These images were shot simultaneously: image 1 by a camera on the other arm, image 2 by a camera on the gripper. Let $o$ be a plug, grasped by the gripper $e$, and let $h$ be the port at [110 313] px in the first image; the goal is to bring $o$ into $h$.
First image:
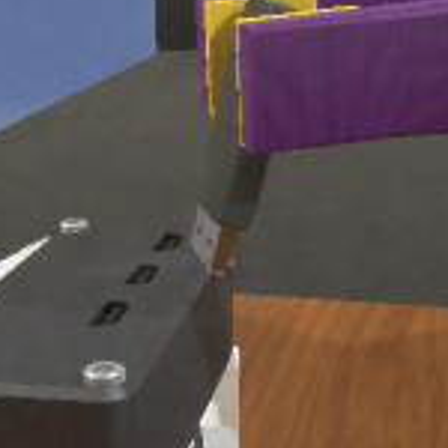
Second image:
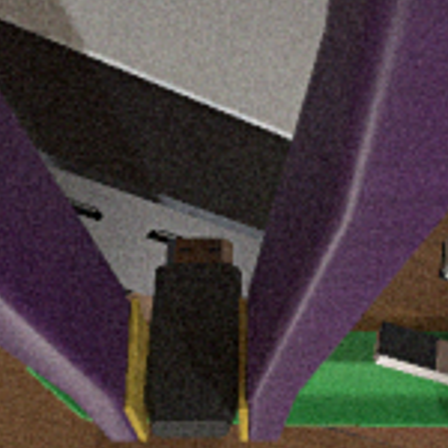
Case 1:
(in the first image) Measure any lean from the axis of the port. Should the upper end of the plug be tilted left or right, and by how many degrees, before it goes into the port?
Left, 14 degrees

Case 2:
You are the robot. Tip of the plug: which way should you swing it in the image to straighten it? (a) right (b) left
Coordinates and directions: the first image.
a

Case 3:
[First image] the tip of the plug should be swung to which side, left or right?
right

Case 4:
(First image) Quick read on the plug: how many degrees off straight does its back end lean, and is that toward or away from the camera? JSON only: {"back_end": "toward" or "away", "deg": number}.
{"back_end": "toward", "deg": 2}

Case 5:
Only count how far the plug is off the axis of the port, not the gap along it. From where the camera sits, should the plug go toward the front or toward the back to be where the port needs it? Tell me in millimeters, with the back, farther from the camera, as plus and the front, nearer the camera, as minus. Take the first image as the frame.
+4 mm

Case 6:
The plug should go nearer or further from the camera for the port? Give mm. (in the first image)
Further, 4 mm.

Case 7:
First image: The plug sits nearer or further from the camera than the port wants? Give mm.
Nearer, 4 mm.

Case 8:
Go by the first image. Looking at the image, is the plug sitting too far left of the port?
No

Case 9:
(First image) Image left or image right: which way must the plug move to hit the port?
Image left

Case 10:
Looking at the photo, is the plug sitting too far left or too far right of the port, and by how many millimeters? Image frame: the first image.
Too far right, 19 mm
